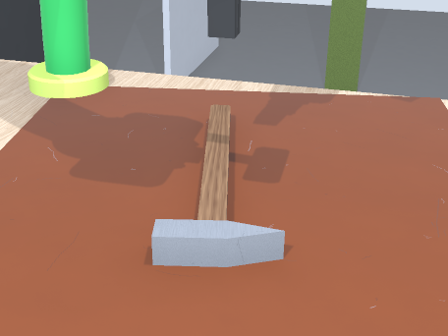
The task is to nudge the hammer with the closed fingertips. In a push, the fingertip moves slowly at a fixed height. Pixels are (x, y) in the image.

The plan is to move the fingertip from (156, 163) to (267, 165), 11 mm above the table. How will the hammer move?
It slides, and turns clockwise by about 30° (seen from above).
